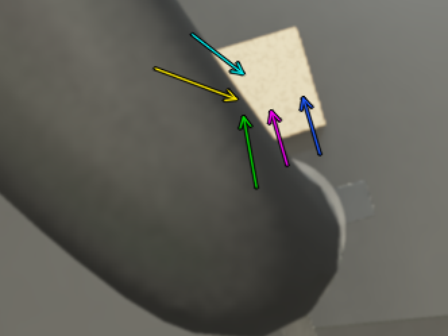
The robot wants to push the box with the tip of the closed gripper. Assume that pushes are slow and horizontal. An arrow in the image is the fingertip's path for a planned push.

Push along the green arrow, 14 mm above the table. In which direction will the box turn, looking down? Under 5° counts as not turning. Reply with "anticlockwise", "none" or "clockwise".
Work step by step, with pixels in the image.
The push goes from [256, 187] to [243, 116].
In the image, it goes mostly up.
The center of mass is at [264, 90].
The push's line passes left of the center of mass.
Pushing up, left of the center of mass, turns it clockwise.
Answer: clockwise
